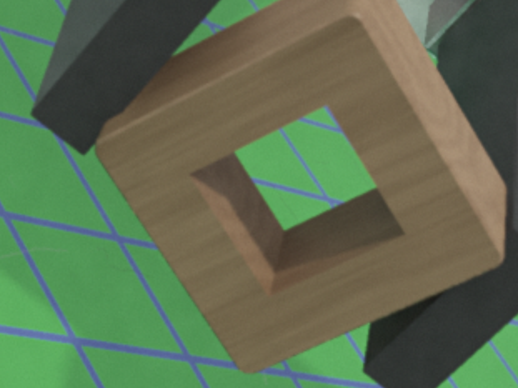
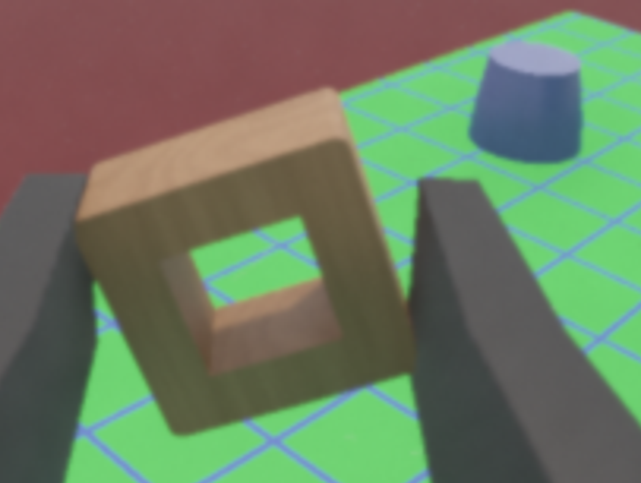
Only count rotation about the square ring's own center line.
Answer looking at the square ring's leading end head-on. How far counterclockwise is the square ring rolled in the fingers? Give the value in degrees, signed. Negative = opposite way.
-20.1

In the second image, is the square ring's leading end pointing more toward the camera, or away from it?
Away

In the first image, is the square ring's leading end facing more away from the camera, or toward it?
Toward
